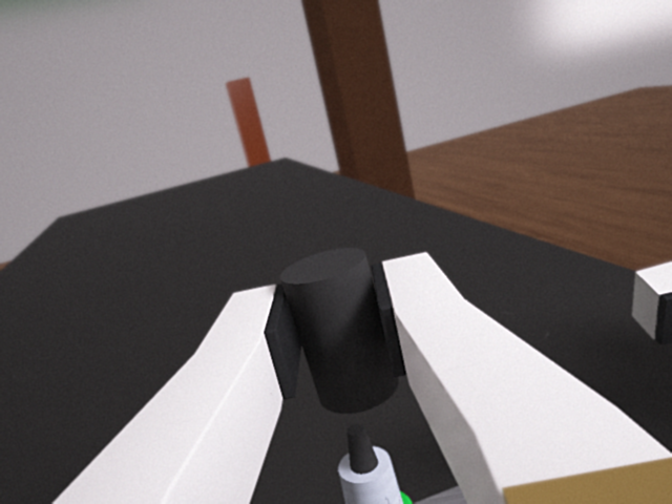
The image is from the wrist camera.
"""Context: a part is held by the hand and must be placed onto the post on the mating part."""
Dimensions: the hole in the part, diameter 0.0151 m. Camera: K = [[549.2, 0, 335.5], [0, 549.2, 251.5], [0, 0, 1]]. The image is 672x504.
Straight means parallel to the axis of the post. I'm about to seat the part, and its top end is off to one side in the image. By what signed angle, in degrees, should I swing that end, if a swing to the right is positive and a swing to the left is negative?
3°
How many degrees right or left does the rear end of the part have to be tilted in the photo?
3° right.
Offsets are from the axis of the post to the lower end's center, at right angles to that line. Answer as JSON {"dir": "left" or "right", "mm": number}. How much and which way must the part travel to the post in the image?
{"dir": "left", "mm": 2.9}
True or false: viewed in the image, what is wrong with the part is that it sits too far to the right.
True
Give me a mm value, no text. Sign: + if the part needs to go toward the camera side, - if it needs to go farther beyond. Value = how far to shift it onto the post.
-0.9
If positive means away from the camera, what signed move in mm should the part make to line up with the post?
+0.9 mm
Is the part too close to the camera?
Yes.
